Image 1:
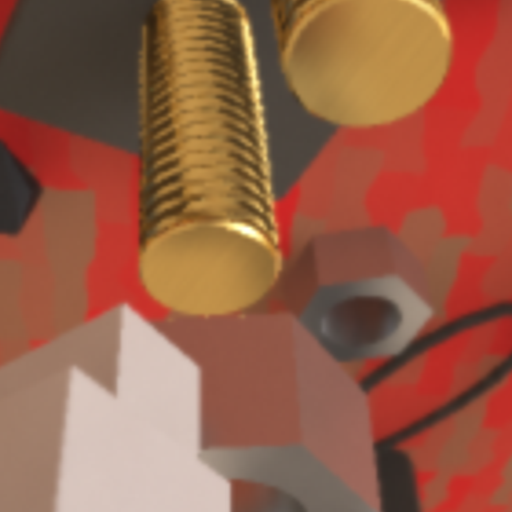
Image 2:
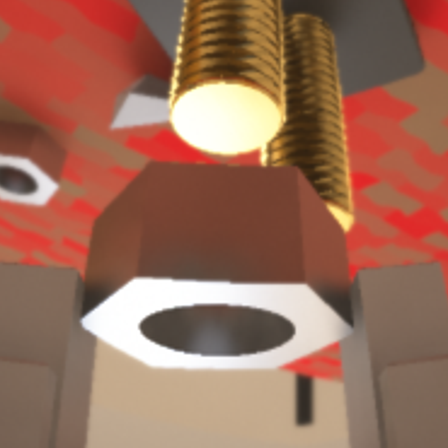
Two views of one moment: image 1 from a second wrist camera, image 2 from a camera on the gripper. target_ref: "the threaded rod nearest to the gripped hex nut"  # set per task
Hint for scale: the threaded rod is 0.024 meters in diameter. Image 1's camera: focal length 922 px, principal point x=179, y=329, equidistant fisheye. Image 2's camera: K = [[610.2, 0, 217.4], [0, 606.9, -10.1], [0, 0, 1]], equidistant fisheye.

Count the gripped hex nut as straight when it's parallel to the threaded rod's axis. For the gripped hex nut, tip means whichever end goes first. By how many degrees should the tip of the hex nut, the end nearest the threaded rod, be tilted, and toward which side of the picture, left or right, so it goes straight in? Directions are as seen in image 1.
2° to the left
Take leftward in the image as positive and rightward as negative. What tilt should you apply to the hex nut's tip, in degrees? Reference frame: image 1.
2°
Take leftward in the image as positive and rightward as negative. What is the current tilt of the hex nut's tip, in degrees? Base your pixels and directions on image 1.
-2°
